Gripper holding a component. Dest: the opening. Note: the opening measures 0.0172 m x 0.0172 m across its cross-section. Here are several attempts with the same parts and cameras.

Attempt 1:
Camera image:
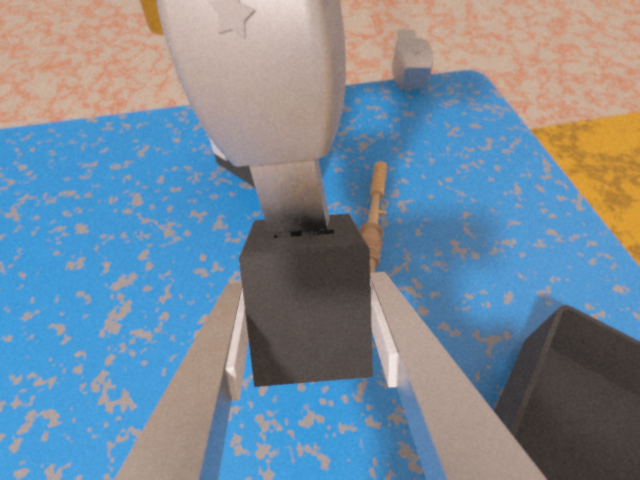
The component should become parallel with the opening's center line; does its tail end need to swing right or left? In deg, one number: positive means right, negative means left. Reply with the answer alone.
8
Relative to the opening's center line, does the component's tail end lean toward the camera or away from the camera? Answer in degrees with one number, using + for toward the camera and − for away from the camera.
16
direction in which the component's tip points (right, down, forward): [0.18, 0.83, 0.54]

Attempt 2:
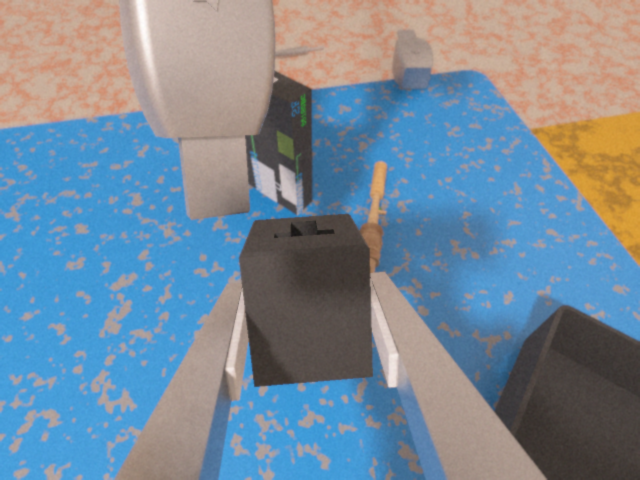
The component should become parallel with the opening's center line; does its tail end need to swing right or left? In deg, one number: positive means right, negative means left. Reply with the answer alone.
-2
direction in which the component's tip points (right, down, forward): [0.02, 0.96, 0.28]

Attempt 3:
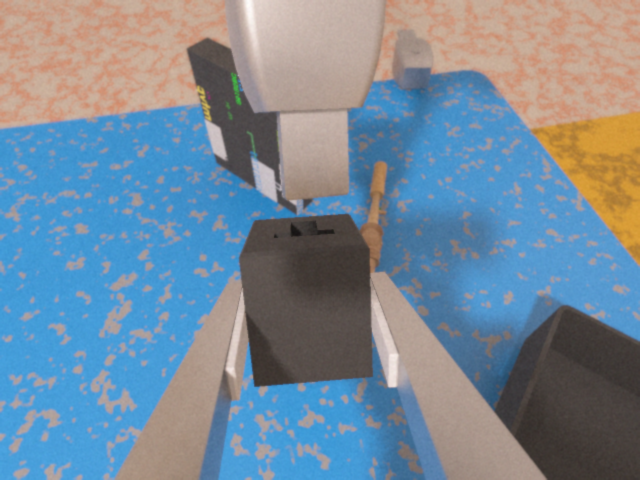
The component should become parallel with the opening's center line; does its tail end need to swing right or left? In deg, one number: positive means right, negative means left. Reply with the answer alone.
-1
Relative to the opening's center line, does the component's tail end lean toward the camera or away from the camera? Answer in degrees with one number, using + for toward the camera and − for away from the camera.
1
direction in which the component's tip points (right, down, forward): [0.04, 0.96, 0.29]

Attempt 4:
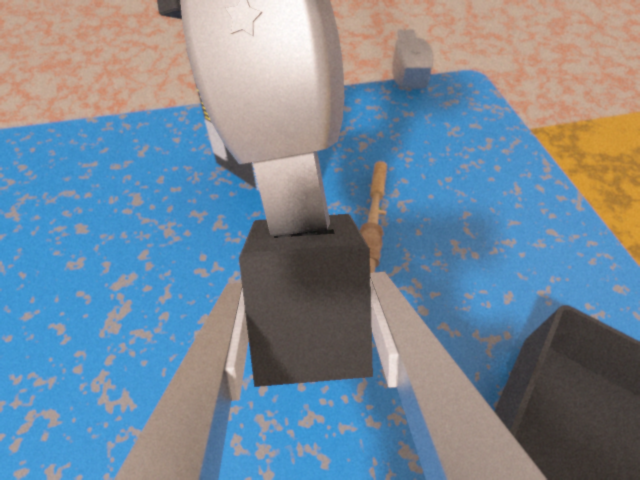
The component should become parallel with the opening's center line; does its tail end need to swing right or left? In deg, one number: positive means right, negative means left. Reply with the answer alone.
7
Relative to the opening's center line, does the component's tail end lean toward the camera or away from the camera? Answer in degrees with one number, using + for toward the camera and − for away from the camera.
0
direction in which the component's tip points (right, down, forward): [0.19, 0.94, 0.29]

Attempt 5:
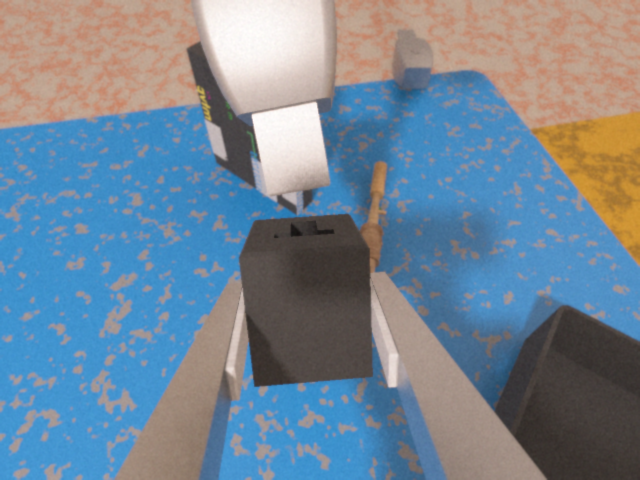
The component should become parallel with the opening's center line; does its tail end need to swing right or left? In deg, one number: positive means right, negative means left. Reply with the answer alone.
7
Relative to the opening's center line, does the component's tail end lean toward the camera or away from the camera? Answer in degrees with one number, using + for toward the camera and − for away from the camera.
-9
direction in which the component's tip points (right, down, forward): [0.18, 0.98, 0.13]

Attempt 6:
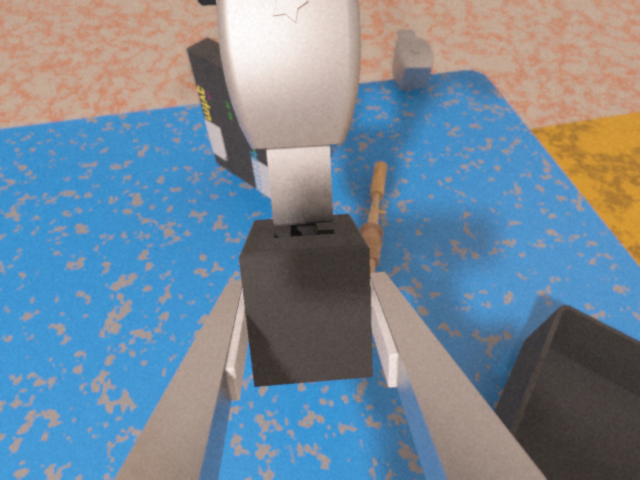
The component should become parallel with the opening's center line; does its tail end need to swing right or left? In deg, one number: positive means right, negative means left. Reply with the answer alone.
0
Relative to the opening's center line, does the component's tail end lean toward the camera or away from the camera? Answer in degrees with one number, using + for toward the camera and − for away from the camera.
0
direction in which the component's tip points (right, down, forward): [0.06, 0.96, 0.28]

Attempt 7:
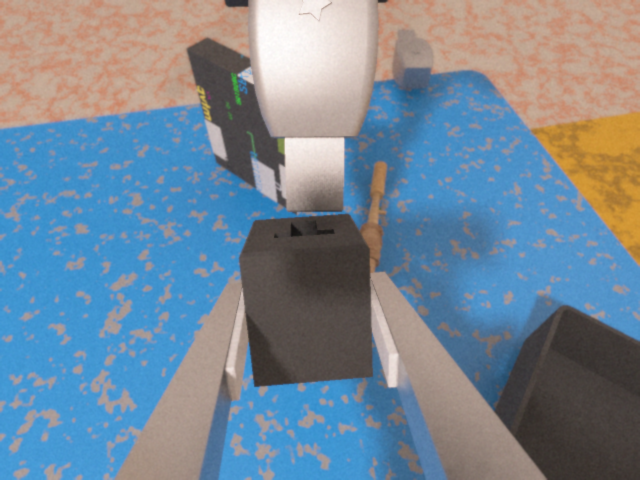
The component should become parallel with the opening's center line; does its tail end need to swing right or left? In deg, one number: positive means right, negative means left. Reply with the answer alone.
-3
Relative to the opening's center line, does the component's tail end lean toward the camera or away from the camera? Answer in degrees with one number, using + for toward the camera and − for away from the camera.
-4
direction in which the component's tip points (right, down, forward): [0.01, 0.98, 0.21]

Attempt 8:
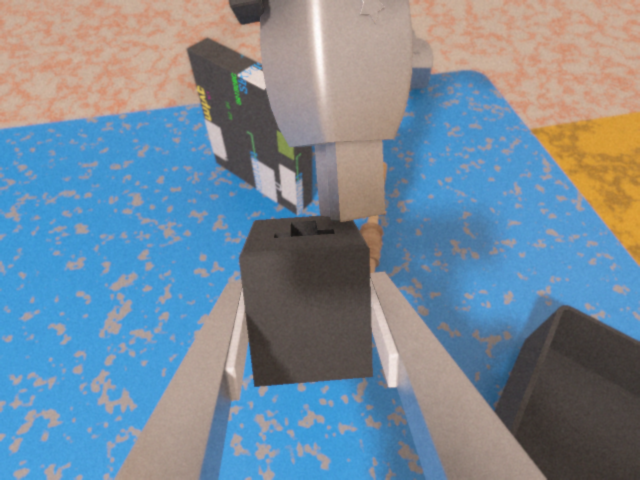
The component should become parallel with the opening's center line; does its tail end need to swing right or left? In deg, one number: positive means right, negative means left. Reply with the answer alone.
1
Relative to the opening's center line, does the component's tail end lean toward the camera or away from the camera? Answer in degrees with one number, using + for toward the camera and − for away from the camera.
-5
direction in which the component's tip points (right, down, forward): [0.07, 0.98, 0.20]
